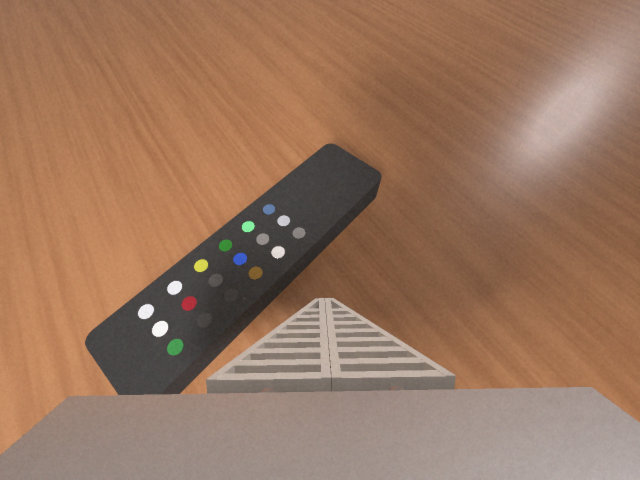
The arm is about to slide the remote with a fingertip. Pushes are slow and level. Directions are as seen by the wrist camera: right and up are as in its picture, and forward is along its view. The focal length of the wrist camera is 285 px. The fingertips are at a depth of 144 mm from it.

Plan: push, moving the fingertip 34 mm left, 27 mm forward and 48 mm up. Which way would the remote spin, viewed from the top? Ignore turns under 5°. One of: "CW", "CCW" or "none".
CCW

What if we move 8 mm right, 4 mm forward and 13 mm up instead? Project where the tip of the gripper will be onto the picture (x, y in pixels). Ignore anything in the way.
[340, 286]

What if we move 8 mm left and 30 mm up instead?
[308, 254]

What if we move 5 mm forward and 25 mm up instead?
[324, 263]
